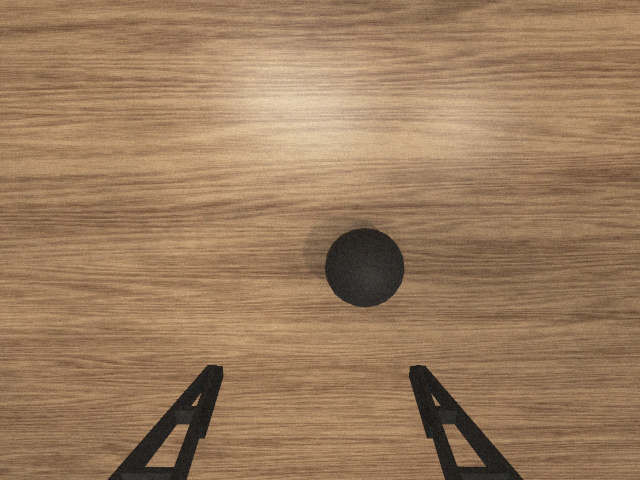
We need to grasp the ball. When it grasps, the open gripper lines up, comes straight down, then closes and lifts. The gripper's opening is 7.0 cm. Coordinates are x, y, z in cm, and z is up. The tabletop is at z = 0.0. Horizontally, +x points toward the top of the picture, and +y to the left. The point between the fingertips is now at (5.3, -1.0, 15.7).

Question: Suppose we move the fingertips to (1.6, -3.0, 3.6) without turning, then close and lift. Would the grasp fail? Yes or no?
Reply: Yes

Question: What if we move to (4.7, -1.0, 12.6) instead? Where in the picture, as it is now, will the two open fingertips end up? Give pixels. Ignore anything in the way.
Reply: (239, 333) and (393, 334)

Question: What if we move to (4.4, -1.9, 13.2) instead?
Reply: (257, 349) and (415, 349)

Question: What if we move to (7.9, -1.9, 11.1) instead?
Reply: (258, 255) and (411, 255)

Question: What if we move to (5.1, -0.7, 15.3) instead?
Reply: (218, 368) and (398, 368)

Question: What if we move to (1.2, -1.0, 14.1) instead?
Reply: (239, 417) and (393, 417)

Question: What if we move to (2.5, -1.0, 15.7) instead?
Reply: (230, 427) and (402, 426)

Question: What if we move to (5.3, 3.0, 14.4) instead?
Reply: (131, 347) and (303, 347)
